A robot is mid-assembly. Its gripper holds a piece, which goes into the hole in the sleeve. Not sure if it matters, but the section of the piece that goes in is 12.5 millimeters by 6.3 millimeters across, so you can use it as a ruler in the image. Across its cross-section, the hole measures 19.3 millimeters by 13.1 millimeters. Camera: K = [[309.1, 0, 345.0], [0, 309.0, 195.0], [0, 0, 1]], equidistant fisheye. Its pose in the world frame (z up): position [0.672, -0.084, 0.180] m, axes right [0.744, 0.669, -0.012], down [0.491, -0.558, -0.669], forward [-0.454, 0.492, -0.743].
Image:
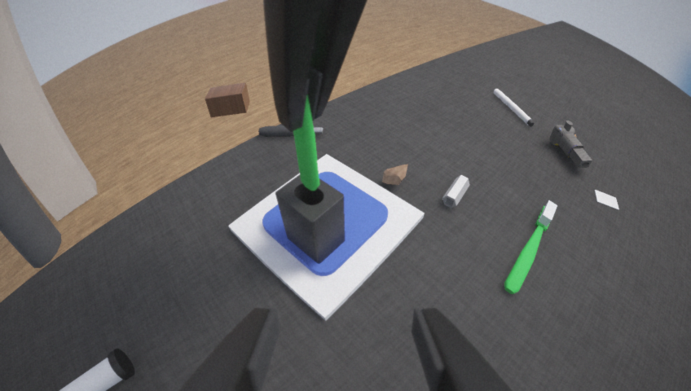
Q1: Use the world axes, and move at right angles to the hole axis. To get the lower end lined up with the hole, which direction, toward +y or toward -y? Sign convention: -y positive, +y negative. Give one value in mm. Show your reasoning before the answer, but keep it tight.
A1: Move to the right ≈ -1.6 mm, along [0.61, 0.79, 0.00]
Move further from the camera ≈ 0.7 mm, along [-0.79, 0.61, 0.00]
y: -1.6 × 0.79 + 0.7 × 0.61 = -0.8 mm
Answer: +0.8

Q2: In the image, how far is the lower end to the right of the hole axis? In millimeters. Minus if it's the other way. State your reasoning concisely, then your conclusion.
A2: Lower end at (310, 186), hole at (308, 193)
Gap along the axis ≈ 6.0 mm
Pushed straight in, it lands at (311, 194)
Its miss has a component of 2.9 px to the right
Scale that way ≈ 1.74 px/mm
Offset = 2.9 / 1.74 = 1.7 mm
Answer: +1.7

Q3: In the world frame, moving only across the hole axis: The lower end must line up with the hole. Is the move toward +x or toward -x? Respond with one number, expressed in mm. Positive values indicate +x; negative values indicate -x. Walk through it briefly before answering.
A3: Move to the right ≈ -1.6 mm, along [0.61, 0.79, 0.00]
Move further from the camera ≈ 0.7 mm, along [-0.79, 0.61, 0.00]
x: -1.6 × 0.61 + 0.7 × -0.79 = -1.5 mm
Answer: -1.5

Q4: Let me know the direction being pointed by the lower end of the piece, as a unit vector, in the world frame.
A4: [0.05, -0.04, -1.00]

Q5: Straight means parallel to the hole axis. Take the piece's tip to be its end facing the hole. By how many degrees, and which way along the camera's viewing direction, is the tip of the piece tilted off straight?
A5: 4° toward the camera

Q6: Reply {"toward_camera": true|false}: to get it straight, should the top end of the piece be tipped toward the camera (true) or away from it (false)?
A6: {"toward_camera": true}

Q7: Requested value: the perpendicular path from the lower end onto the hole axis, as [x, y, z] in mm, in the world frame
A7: [-1.6, -0.9, 0.0]

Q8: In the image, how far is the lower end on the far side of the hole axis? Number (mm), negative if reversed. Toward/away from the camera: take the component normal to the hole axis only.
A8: -0.7

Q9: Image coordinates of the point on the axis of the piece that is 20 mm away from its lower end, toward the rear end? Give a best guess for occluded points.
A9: (307, 158)

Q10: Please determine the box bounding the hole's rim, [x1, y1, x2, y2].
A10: [293, 183, 324, 205]

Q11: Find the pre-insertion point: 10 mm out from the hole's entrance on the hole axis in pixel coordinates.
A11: (307, 181)

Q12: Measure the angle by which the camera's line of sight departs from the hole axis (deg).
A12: 43°
